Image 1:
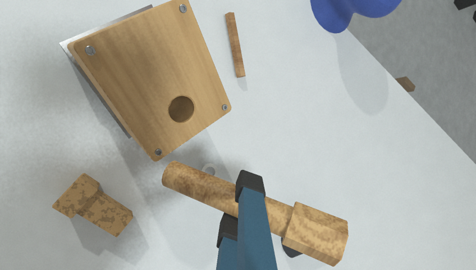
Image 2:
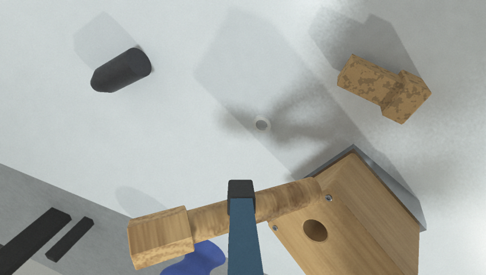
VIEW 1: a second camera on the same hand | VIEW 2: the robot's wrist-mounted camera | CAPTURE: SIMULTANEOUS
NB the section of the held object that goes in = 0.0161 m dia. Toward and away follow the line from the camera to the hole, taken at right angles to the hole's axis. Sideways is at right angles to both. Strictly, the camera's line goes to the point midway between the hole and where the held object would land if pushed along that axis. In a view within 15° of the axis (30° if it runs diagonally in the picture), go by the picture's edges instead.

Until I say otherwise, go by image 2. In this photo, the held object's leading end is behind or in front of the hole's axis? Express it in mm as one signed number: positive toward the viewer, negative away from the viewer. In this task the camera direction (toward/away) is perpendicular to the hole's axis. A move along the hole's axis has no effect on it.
34.9

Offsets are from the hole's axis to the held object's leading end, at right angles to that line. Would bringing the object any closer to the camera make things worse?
Yes

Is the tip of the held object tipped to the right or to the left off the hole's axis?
right

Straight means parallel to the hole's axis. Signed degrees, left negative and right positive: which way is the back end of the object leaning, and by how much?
-30.1°

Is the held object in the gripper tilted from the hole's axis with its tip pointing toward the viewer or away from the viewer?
toward

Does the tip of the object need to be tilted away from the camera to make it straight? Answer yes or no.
yes
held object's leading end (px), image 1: (170, 173)
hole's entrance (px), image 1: (182, 109)
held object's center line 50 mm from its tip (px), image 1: (247, 205)
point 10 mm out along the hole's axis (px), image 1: (189, 113)
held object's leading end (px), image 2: (313, 190)
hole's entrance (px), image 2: (314, 231)
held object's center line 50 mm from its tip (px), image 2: (232, 214)
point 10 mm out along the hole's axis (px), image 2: (309, 240)
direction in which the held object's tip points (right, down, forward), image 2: [0.93, -0.18, 0.33]
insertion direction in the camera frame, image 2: [0.57, -0.29, 0.77]
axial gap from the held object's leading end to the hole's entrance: 11.2 mm
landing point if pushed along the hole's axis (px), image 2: (319, 182)
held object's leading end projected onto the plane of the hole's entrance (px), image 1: (163, 166)

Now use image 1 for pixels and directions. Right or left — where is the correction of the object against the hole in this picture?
Right

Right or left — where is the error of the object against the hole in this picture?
Left

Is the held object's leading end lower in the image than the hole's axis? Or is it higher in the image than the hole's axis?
lower

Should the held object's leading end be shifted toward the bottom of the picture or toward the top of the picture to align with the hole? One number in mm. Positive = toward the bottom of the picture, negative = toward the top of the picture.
-34.2
